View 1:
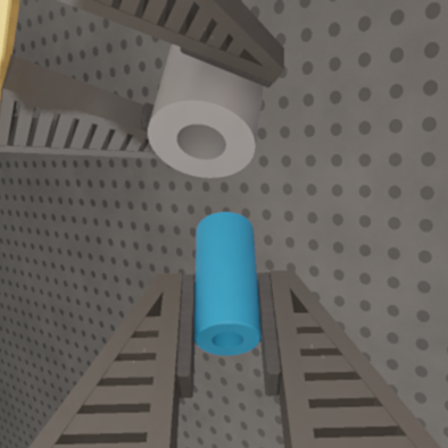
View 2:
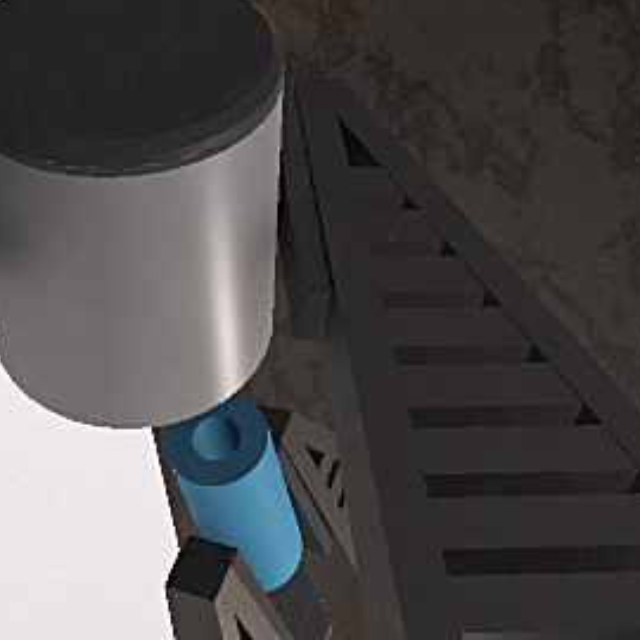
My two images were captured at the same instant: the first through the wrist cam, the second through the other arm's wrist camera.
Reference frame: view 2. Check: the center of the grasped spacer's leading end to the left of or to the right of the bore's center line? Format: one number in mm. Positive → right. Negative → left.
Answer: 8.2
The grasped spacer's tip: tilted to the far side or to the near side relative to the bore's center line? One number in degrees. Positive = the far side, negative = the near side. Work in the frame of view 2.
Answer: -4
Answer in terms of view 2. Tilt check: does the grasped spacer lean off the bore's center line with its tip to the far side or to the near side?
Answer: near side
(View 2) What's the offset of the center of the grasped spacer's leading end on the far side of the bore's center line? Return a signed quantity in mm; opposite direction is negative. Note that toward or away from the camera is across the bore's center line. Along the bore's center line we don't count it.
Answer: 6.6
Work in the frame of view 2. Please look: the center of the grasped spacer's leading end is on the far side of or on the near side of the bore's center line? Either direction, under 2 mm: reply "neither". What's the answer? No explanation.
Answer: far side
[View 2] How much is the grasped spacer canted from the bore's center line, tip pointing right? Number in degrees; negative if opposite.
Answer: -12
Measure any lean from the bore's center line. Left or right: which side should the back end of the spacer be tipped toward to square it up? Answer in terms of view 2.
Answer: Left
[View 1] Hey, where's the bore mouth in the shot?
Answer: [201, 142]
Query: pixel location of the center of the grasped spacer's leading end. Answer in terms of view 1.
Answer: [224, 232]
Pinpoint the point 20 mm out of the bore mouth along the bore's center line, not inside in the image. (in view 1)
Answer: [187, 209]
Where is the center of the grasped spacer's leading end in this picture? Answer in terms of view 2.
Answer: [216, 437]
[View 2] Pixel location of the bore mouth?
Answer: [132, 311]
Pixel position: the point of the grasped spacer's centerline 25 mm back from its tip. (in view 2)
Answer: [255, 546]
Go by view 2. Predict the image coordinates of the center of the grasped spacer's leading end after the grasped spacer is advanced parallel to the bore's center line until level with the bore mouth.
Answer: [216, 259]
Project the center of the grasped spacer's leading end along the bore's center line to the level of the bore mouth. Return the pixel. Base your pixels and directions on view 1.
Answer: [240, 132]
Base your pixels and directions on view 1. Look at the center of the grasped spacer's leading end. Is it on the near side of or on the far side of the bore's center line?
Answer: near side
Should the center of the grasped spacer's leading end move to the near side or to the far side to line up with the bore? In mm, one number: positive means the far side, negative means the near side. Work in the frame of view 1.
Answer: 5.8
